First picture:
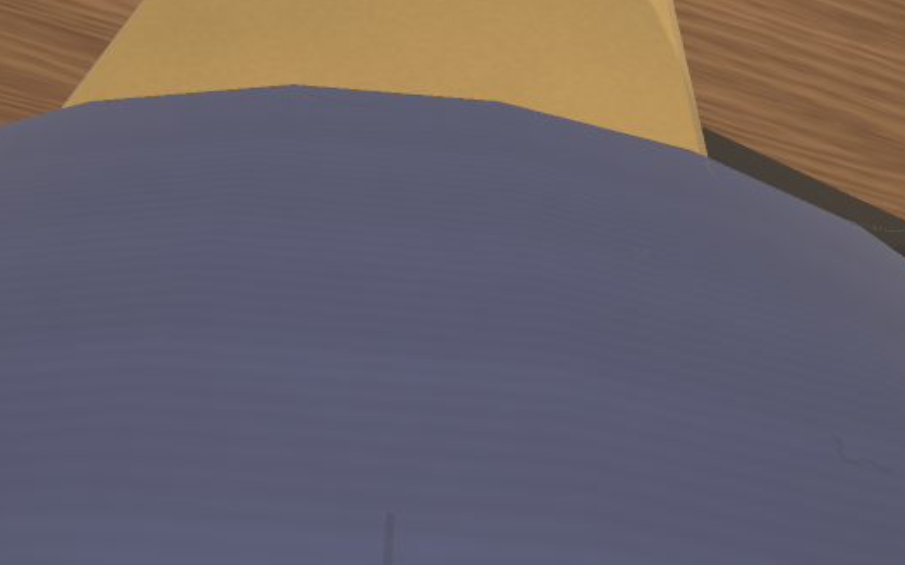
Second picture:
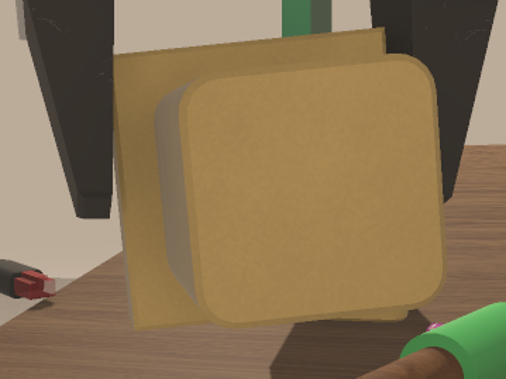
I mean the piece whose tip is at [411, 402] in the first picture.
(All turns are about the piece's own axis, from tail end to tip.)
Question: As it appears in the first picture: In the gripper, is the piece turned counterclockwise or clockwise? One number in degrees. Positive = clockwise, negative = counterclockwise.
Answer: 7

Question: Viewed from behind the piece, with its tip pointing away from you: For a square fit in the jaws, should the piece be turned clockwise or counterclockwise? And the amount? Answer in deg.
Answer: Counterclockwise, 7 degrees

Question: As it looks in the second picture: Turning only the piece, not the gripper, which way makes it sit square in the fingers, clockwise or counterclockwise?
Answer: Clockwise

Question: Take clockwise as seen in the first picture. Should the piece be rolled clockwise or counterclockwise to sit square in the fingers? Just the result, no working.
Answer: Counterclockwise
